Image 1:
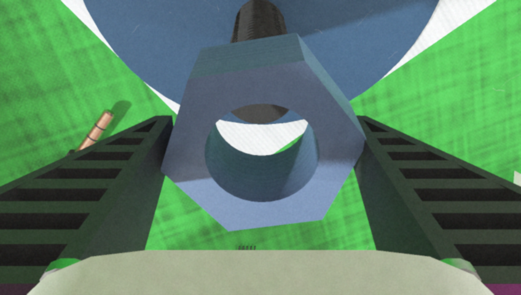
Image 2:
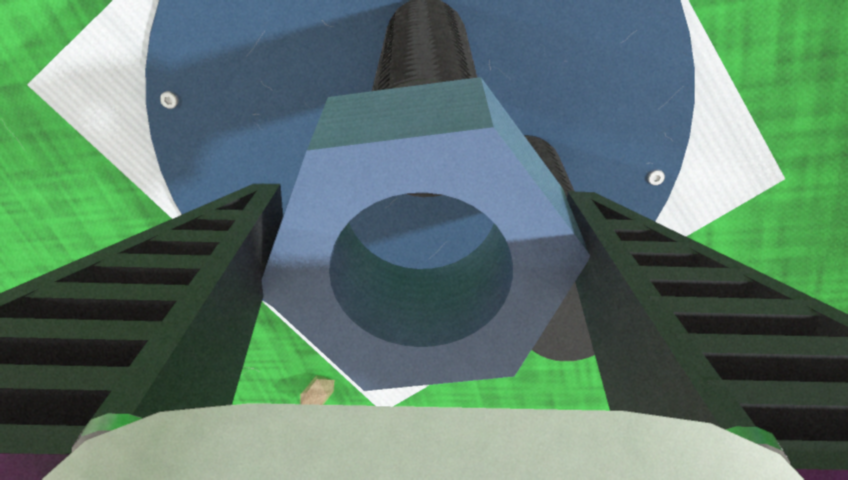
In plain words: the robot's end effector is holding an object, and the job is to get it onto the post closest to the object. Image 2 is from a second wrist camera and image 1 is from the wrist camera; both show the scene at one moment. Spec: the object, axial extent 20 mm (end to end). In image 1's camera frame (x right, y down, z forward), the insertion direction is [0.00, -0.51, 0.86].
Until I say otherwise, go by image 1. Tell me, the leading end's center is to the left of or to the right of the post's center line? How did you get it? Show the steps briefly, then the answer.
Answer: Leading end at x=261, y=114, post at x=259, y=90
Gap along the axis ≈ 20.8 mm
Pushed straight on, it lands at x=261, y=84
Its miss has a component of 2.3 px right
Scale that way ≈ 3.33 px/mm
Offset = 2.3 / 3.33 = 0.7 mm
Answer: right
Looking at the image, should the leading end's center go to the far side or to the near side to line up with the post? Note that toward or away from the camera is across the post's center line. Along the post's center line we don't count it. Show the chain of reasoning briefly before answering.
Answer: Image 1: leading end at x=261, y=114, post at x=259, y=90
Image 2: leading end at x=421, y=204, post at x=426, y=142
Let g be the gap along the axis, d the offset away from image 1's camera, and s the offset to the right in image 1
s ≈ 0.7 mm
In image 1 it looks 5.9 mm out along the axis: 0.38 g + 0.92 d - 0.01 s = 5.9
In image 2 it looks 9.7 mm out along the axis: 0.37 g - 0.93 d - 0.03 s = 9.7
Solving: g = 20.8 mm, d = -2.2 mm
Answer: far side
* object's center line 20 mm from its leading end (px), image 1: x=262, y=155
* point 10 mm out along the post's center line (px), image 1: x=259, y=104
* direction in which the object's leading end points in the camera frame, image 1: [0.00, -0.50, 0.86]
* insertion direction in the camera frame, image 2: [0.00, -0.50, 0.87]
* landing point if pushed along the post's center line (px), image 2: x=422, y=153
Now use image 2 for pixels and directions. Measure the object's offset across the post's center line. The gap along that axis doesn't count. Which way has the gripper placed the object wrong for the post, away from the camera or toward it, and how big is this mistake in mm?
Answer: Away from the camera, 2.2 mm.
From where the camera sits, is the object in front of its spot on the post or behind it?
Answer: behind
